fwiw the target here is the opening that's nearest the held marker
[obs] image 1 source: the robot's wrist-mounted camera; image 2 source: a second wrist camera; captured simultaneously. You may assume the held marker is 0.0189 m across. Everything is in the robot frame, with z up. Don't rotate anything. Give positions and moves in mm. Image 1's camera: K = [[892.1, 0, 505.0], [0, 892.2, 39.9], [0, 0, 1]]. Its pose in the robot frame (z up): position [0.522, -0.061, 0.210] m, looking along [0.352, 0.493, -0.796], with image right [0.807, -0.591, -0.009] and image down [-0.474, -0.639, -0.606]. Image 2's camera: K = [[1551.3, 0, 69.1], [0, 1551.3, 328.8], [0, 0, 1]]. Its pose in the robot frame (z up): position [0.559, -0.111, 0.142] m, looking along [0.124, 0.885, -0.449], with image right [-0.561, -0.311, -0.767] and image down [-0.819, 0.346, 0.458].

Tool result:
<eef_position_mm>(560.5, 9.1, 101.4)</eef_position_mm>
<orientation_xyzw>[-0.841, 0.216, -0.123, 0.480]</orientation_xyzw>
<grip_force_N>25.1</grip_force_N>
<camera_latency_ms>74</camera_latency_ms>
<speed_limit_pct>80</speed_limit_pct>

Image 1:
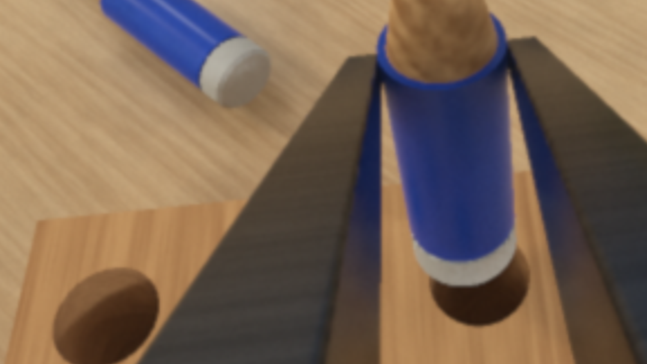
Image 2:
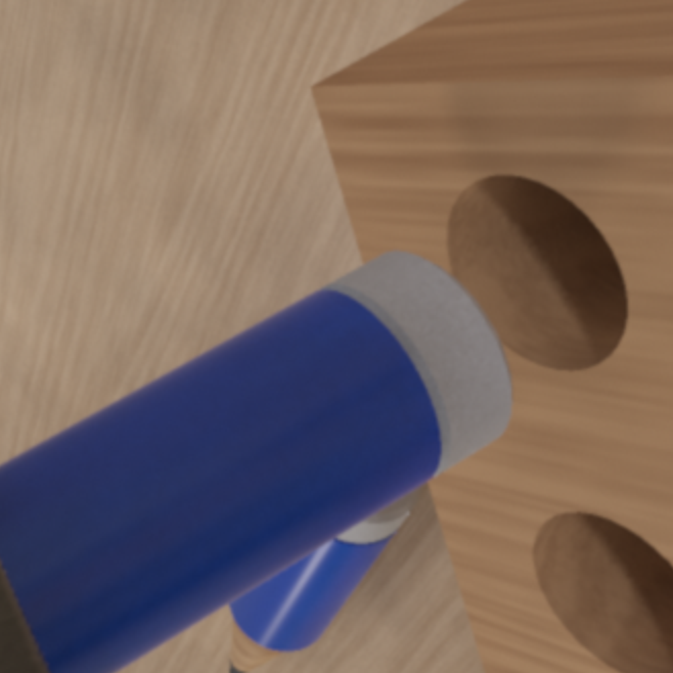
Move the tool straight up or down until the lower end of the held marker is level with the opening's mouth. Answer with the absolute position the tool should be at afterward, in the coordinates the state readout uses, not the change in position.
(560.5, 9.1, 91.5)
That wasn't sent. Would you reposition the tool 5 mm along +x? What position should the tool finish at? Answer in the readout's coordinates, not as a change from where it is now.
(565.5, 9.1, 101.4)
